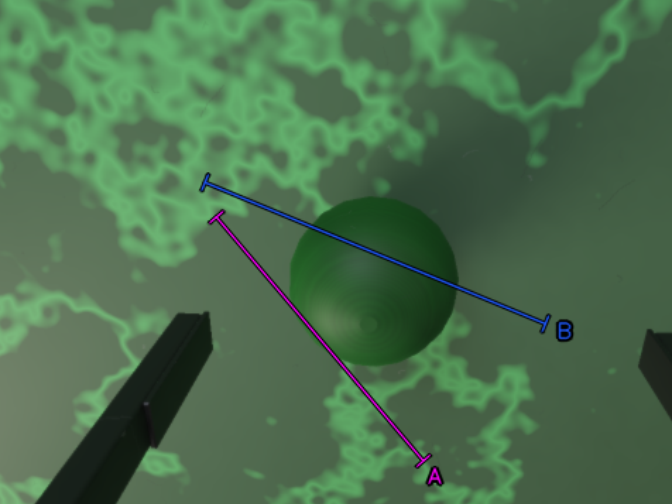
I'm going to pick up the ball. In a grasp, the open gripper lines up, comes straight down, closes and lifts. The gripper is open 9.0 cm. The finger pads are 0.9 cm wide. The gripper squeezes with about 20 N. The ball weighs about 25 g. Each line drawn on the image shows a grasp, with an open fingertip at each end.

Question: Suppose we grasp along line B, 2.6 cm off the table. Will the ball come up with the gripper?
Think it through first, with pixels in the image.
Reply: Open fingertips: [205, 182] and [545, 323]
Way in: clear.
The fingers overlap it by 1.6 cm from their tips.
Width at the pads: 3.9 cm
Once gripped, the pads press on it about 20° from head-on.
Weight: about 25 g
Center of mass: [374, 280], 0.9 cm horizontally from the middle of where it's gripped
The pads can hold that.
Answer: Yes.
